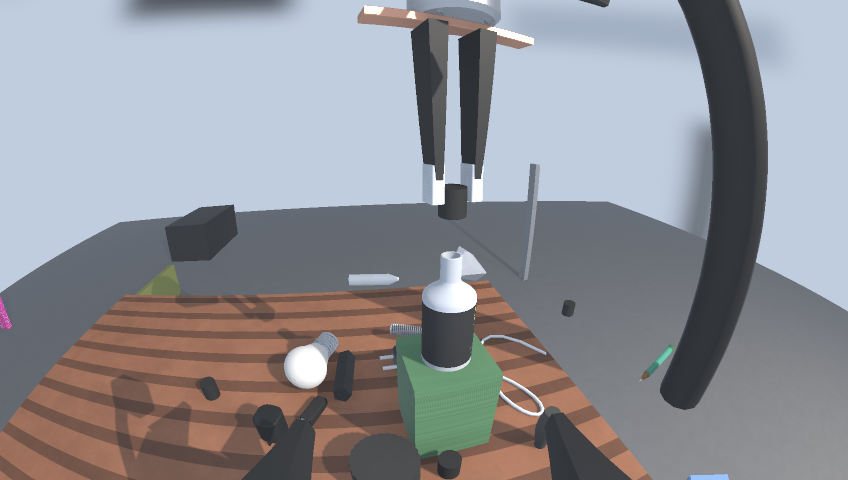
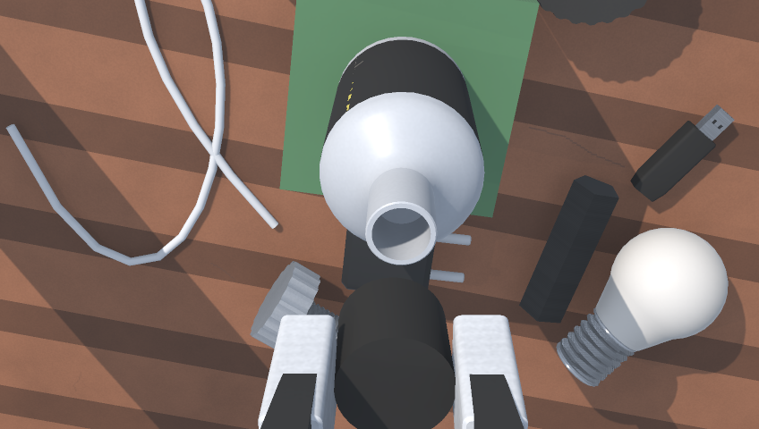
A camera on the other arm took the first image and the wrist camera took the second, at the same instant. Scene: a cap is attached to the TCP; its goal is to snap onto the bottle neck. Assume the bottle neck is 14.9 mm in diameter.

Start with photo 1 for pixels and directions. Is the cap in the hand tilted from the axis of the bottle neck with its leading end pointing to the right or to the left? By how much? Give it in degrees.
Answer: 1° right
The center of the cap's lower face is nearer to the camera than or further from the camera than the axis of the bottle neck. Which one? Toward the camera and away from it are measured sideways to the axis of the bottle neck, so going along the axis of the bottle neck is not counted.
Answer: Further
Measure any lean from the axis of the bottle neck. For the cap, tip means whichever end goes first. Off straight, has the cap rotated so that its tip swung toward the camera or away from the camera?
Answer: Away from the camera
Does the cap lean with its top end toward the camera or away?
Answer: toward
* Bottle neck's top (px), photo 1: (451, 255)
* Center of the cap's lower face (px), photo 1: (452, 215)
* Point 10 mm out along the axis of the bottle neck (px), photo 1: (452, 241)
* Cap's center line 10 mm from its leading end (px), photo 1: (452, 201)
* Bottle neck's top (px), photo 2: (401, 234)
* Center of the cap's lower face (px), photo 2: (391, 324)
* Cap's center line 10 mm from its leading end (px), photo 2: (393, 355)
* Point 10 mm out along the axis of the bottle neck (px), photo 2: (401, 258)
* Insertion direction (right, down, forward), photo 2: [0.03, -0.44, 0.90]
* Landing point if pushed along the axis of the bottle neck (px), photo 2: (393, 253)
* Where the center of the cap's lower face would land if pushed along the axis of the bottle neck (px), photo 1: (450, 252)
